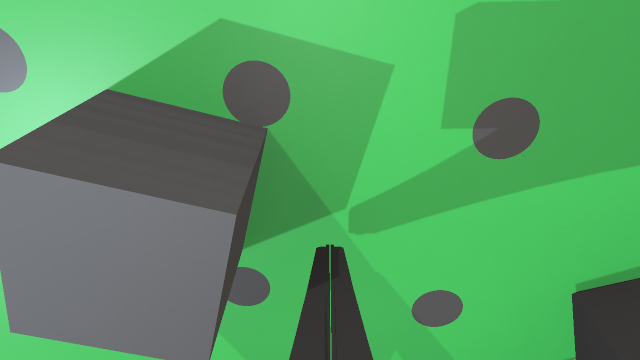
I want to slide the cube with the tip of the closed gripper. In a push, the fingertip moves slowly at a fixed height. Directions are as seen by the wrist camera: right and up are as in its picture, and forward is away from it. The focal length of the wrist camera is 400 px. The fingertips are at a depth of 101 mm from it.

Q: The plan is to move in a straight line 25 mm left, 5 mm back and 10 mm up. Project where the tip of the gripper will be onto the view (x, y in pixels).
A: [225, 219]

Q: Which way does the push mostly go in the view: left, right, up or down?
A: left

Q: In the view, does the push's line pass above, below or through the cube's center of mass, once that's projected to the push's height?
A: Through it

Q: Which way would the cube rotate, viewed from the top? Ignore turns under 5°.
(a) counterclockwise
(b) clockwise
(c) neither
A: c

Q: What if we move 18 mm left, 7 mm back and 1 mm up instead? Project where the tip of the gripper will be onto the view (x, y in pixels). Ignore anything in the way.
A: [252, 258]
